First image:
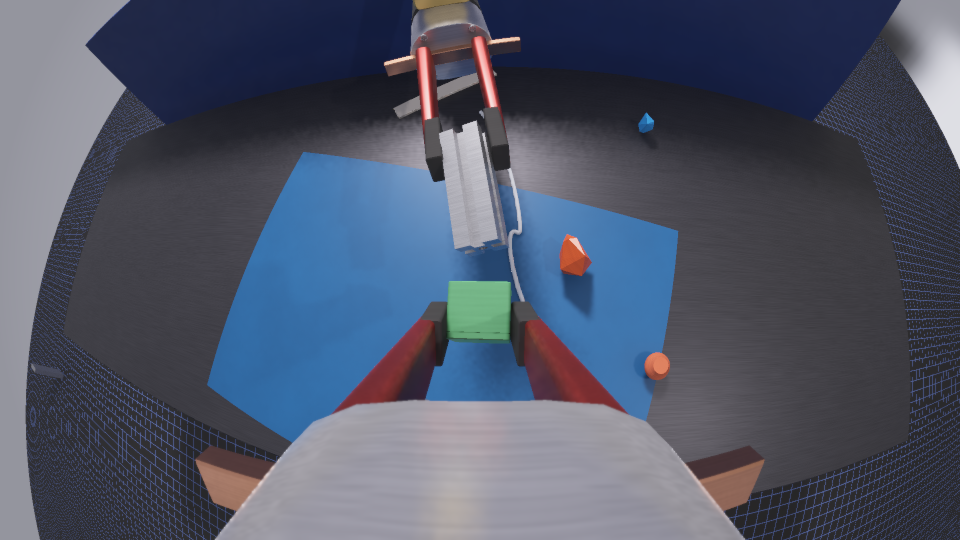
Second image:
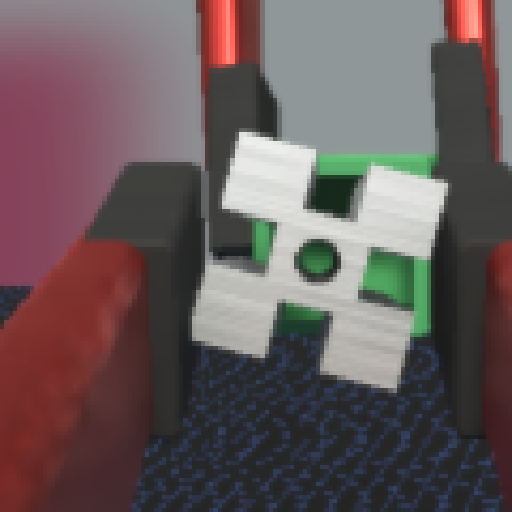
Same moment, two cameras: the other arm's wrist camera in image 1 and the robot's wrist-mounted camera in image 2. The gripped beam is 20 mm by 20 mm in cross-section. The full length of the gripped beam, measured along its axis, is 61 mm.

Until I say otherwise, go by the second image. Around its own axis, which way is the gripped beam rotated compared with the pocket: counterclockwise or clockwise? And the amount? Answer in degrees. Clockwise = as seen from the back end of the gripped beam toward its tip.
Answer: clockwise, 14 degrees
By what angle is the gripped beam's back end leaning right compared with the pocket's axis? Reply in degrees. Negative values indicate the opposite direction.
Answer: +10
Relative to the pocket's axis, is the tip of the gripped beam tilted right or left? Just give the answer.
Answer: left
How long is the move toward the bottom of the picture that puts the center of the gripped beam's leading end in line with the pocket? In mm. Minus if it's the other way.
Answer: 0
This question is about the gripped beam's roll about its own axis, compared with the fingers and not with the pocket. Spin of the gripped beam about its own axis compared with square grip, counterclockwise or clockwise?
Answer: clockwise
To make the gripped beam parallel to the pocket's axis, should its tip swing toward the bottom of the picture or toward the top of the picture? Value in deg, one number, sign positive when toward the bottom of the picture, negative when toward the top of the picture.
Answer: -5
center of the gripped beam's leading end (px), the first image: [483, 248]
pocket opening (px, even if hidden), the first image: [481, 287]
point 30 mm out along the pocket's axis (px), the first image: [484, 225]
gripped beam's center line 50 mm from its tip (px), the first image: [467, 153]
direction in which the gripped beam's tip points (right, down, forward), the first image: [0.15, 0.97, -0.19]
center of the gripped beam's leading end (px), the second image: [317, 256]
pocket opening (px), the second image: [340, 247]
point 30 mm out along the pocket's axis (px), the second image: [301, 267]
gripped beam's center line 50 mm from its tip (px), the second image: [317, 260]
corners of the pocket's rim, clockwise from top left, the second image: [268, 174], [412, 173], [414, 320], [270, 318]
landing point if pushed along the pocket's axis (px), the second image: [340, 245]
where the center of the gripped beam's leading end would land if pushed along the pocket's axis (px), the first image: [481, 287]
